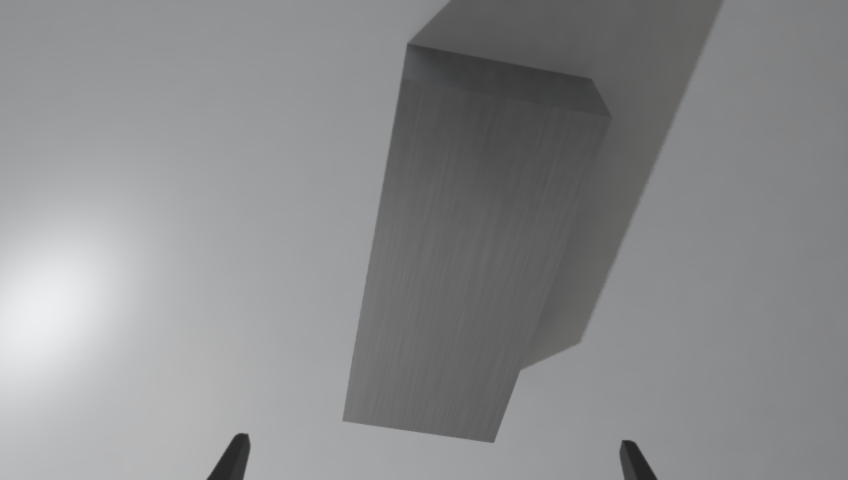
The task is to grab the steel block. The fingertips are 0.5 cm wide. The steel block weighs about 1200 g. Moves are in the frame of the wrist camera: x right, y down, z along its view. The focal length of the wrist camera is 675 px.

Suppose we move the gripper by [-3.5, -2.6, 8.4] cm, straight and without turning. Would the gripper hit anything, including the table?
Yes.
